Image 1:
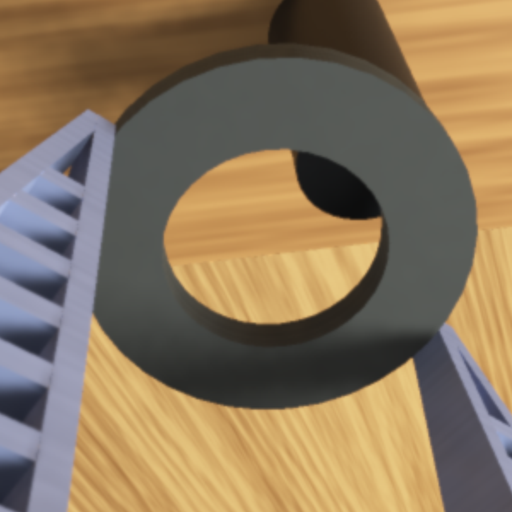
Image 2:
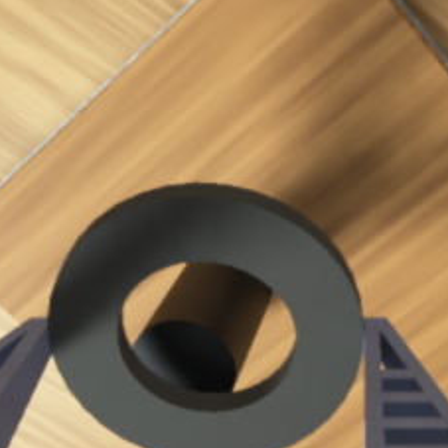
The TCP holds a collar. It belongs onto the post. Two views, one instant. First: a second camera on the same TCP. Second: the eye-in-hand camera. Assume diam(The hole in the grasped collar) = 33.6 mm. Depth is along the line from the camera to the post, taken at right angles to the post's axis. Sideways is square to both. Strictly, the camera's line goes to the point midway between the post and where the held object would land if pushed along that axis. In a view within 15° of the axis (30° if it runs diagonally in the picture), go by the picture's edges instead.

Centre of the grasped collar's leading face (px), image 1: [272, 233]
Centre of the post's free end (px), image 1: [368, 161]
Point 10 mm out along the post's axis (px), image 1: [380, 198]
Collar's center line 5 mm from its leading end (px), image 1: [274, 249]
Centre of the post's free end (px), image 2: [182, 369]
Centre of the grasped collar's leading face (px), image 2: [210, 322]
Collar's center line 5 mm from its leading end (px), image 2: [207, 336]
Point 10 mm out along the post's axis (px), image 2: [170, 392]
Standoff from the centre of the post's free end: 0.0081 m
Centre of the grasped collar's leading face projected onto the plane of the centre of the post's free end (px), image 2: [219, 305]
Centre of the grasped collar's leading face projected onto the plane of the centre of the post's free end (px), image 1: [267, 203]
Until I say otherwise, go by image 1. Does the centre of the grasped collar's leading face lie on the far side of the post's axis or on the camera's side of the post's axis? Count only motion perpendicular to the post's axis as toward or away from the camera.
Far side
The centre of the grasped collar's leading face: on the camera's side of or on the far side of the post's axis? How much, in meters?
Far side, 0.0029 m
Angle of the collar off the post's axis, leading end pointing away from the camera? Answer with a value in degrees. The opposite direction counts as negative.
9
